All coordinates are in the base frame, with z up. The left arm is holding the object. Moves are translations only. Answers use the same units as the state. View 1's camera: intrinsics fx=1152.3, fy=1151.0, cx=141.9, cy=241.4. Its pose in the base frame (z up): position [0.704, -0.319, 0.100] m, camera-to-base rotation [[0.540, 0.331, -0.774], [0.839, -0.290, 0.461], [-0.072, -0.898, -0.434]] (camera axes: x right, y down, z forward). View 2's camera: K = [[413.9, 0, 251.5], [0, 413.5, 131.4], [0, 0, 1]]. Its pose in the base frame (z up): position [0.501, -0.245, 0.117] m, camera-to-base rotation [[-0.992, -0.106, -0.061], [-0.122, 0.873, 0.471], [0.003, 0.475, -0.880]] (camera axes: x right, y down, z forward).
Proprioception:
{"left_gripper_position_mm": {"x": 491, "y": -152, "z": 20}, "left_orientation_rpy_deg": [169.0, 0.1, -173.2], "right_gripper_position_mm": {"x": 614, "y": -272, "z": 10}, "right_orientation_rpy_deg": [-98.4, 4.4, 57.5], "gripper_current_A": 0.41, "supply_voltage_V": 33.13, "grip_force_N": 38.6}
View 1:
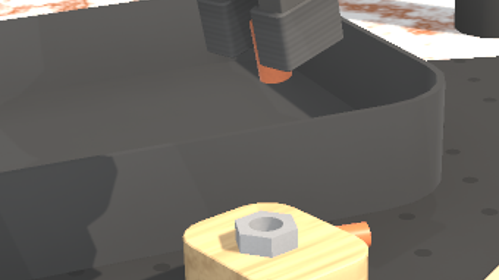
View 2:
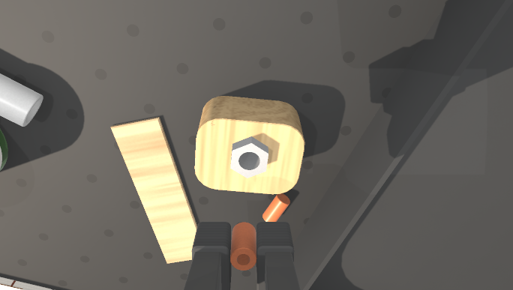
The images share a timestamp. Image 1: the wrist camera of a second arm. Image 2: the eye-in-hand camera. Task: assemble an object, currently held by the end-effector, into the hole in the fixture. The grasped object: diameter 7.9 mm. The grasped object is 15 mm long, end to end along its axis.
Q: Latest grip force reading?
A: 38.6 N
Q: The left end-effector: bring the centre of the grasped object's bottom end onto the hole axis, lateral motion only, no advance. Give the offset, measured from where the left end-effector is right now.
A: {"x": -1, "y": -3, "z": 0}
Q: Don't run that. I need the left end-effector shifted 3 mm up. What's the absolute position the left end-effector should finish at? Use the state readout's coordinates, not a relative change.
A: {"x": 491, "y": -152, "z": 23}
